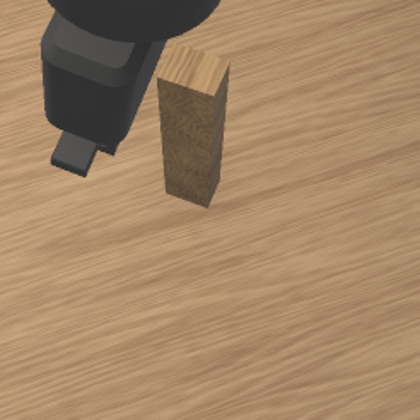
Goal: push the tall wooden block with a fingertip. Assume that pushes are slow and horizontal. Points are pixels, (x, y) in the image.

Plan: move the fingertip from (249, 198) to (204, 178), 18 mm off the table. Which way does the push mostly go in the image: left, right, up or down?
left

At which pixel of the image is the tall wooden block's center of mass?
(193, 136)

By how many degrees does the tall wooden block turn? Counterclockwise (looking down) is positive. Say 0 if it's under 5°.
0
